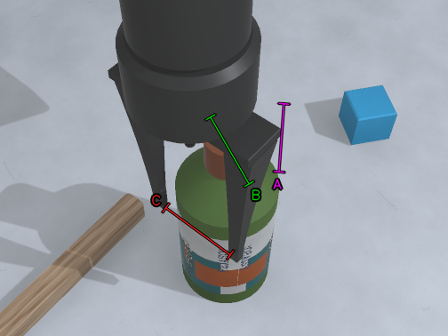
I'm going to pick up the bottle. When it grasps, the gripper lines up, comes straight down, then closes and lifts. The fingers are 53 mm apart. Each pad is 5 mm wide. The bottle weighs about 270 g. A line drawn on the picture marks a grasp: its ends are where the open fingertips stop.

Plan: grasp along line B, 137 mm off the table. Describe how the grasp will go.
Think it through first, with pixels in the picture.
Open fingertips: (210, 117) and (249, 183)
Way in: clear.
The fingers overlap it by 12 mm from their tips.
Width at the pads: 27 mm
Once gripped, the pads press on it head-on.
Weight: about 270 g
Center of mass: (226, 220), 2 mm horizontally from the middle of where it's gripped
The pads can hold that.
Answer: It's held firmly, and lifts cleanly.
